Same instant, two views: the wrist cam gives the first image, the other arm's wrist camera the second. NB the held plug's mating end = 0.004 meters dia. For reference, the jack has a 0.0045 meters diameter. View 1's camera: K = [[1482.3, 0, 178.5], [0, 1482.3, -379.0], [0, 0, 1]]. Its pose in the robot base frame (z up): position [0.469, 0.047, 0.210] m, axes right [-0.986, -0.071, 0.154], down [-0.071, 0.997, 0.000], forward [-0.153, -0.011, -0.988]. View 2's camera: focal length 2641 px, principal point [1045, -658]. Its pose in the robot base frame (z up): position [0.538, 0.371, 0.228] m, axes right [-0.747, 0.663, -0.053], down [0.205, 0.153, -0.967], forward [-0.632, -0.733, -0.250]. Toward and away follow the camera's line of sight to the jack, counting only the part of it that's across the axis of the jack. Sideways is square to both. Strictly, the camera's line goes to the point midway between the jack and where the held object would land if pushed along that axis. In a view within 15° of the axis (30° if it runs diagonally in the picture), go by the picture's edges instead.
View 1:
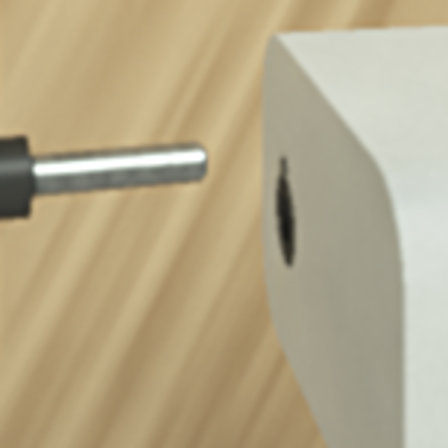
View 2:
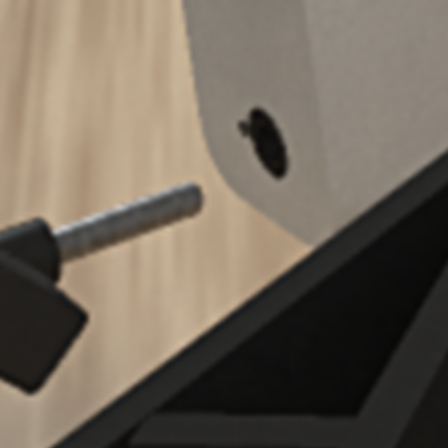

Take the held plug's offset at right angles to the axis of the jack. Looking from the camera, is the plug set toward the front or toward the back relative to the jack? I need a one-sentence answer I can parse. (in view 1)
It is set toward the back.

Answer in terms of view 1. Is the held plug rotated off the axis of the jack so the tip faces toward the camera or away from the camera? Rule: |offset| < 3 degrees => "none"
away

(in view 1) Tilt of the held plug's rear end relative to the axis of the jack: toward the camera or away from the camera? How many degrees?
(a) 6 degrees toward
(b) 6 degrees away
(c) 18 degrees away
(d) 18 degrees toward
a
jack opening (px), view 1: [285, 219]
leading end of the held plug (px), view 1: [204, 161]
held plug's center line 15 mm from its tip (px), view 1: [57, 173]
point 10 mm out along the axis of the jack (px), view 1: [185, 225]
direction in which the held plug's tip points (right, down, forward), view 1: [0.97, 0.01, 0.25]
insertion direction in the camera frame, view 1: [0.99, 0.00, 0.15]
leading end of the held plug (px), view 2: [198, 195]
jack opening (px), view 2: [268, 143]
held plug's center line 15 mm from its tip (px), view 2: [72, 242]
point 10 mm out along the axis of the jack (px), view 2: [188, 180]
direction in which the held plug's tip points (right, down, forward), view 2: [0.71, -0.12, 0.70]
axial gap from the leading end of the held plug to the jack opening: 7 mm
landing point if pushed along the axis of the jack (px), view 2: [254, 168]
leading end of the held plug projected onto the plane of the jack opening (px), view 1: [274, 157]
